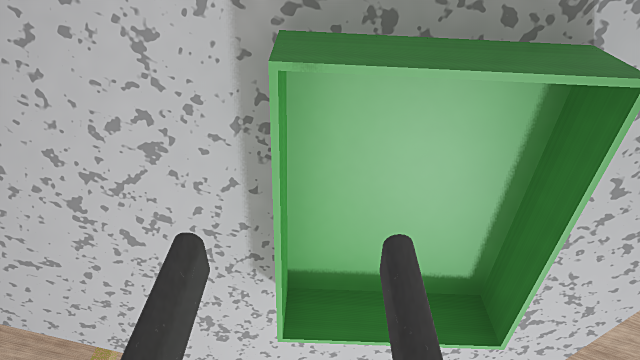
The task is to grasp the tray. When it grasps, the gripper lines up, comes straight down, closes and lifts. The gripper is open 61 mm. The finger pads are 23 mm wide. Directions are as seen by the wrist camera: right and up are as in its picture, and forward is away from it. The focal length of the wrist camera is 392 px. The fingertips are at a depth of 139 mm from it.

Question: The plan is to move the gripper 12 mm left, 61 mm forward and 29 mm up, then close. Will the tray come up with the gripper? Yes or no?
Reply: No

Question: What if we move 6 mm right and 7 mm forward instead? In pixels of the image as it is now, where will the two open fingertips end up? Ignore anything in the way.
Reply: (228, 249) and (392, 250)

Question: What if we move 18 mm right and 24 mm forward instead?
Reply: (268, 241) and (415, 243)
